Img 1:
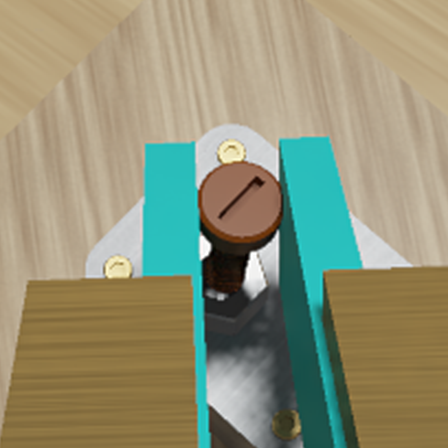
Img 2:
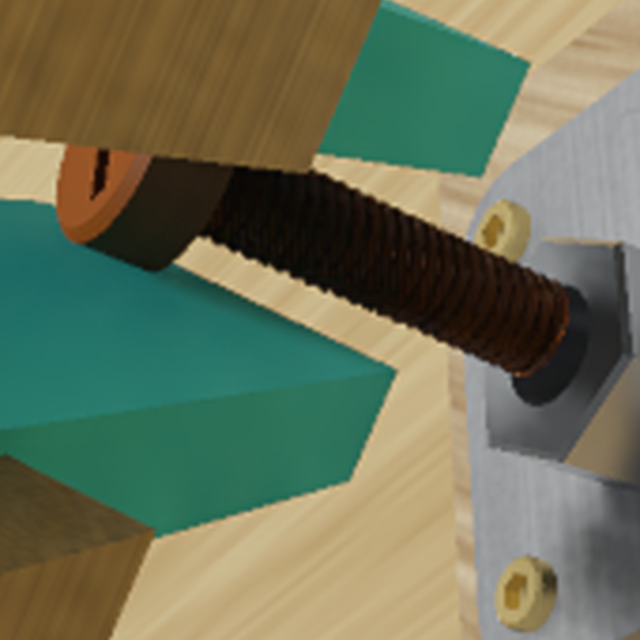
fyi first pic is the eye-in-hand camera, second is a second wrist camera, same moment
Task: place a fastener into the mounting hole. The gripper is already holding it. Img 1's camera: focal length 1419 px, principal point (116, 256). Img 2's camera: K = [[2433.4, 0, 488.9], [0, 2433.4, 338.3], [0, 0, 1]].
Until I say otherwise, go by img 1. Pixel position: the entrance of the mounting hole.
(220, 274)
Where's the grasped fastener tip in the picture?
(225, 275)
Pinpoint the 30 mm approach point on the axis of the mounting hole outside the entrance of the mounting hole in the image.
(222, 212)
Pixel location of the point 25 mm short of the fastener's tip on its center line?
(239, 208)
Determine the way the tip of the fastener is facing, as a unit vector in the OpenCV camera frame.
[0.00, 0.36, 0.93]
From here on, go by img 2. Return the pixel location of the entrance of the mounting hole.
(549, 344)
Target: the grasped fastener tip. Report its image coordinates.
(538, 329)
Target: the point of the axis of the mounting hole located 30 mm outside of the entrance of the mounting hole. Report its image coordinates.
(86, 185)
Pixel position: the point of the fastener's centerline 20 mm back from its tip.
(239, 194)
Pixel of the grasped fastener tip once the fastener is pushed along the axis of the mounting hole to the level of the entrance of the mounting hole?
(558, 336)
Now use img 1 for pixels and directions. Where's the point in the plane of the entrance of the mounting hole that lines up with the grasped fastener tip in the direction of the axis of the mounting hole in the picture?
(224, 277)
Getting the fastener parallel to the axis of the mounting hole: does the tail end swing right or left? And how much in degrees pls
left, 3°
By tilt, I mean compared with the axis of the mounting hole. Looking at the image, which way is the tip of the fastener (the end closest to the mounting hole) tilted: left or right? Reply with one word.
left
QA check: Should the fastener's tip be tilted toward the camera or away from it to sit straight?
The tip should be tilted 5° away from the camera.
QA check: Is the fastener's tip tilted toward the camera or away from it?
The tip is tilted 5° toward the camera.
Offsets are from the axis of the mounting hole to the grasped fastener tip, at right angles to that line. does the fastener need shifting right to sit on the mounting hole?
no
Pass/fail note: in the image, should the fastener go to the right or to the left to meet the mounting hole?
To the left
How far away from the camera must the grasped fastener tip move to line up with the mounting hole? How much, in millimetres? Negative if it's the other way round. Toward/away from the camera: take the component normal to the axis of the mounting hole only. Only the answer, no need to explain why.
0.4
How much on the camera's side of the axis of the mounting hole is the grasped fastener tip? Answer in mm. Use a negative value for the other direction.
0.4
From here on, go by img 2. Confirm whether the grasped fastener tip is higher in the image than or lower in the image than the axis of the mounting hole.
higher
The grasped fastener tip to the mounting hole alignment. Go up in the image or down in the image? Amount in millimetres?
down, 0.6 mm
